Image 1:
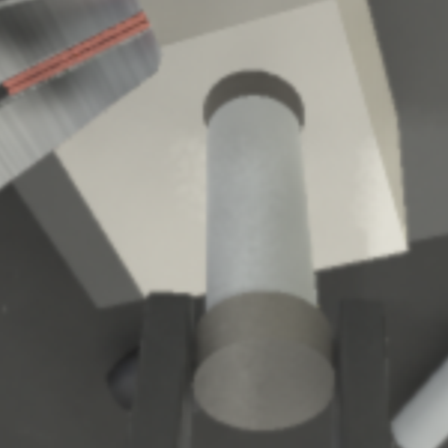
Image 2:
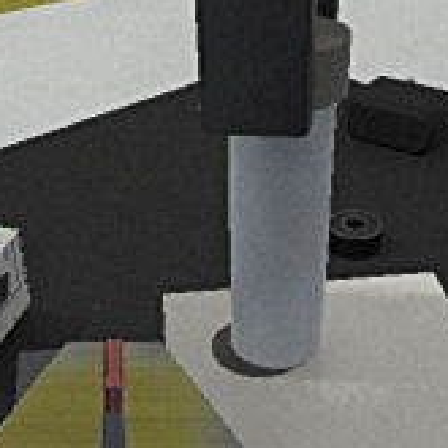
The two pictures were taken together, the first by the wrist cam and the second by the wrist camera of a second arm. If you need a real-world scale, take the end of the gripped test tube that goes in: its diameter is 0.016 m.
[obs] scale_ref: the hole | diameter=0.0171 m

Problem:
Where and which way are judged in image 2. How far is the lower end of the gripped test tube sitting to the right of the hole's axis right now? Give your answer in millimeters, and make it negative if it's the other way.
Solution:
3.1

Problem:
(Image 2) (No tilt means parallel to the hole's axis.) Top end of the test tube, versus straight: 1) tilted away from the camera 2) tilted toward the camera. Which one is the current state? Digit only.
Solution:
1
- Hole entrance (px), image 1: (254, 115)
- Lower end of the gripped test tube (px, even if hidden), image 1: (253, 134)
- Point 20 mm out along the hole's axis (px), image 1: (249, 195)
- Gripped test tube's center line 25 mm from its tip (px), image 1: (258, 233)
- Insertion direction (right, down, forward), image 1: [0.02, -0.81, 0.58]
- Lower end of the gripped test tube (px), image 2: (275, 345)
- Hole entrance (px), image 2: (258, 346)
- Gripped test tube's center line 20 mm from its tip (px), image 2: (278, 248)
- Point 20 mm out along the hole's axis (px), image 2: (261, 254)
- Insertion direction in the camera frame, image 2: [0.08, 0.78, 0.63]
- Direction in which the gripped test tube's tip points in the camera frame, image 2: [0.08, 0.82, 0.57]
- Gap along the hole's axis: 0.8 mm
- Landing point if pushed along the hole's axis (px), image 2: (275, 348)
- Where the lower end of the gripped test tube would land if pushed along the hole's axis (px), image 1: (253, 131)

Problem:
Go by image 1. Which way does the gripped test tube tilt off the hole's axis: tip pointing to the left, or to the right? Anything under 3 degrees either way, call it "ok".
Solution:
Left

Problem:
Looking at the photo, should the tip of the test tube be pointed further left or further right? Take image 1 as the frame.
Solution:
It should be pointed further right.

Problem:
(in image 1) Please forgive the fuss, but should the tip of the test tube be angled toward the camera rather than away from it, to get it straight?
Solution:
Yes

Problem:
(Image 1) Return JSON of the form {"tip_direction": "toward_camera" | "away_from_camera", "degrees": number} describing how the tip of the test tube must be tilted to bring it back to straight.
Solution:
{"tip_direction": "toward_camera", "degrees": 2}
